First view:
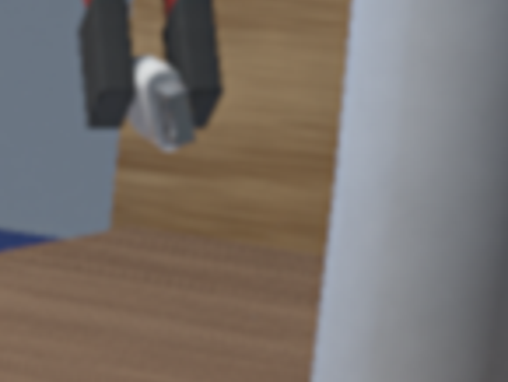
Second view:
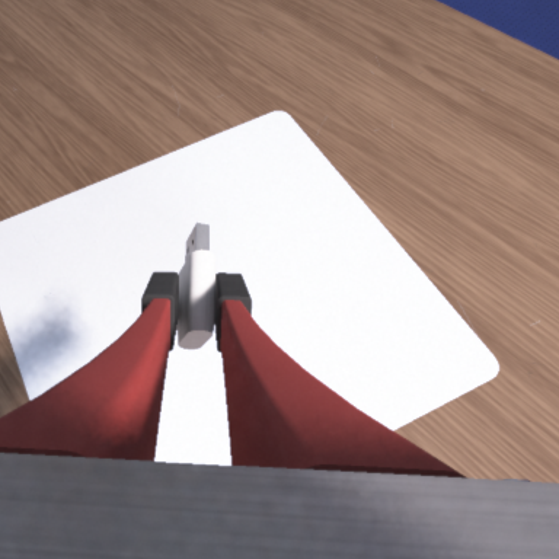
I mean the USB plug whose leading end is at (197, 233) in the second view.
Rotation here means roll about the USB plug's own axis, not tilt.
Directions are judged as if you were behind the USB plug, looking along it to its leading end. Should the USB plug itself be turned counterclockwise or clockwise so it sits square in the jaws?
Counterclockwise
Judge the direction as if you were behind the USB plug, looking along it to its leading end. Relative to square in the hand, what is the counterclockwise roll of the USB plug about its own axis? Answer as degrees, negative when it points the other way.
-18
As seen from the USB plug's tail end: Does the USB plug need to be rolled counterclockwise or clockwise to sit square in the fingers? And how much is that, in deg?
Counterclockwise, 18°
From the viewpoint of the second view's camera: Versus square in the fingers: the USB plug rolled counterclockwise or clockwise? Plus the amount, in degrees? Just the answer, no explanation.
Clockwise, 18°
